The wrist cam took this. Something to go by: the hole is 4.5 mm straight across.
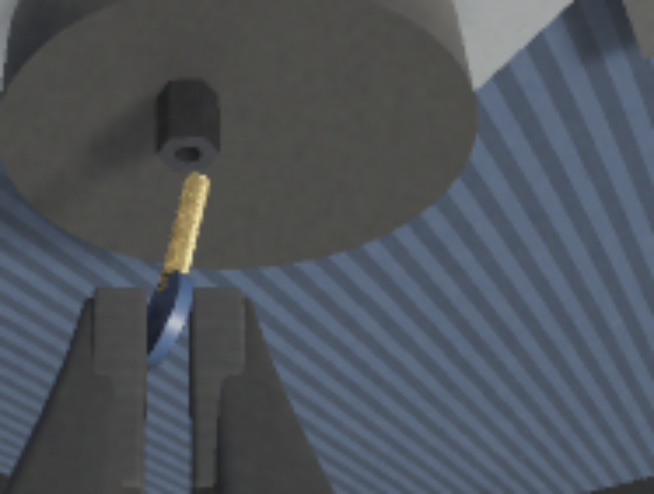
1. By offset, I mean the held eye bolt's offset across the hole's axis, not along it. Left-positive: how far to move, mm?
1 mm
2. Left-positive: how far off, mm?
-1 mm
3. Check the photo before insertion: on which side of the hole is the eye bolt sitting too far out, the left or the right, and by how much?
The right, 1 mm
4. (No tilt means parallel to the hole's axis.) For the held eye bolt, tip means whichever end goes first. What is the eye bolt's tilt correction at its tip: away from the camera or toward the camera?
The tip needs 9° toward the camera.
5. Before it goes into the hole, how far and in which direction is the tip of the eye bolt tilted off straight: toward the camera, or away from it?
9° away from the camera
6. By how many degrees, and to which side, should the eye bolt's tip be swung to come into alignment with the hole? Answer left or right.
11 degrees, left
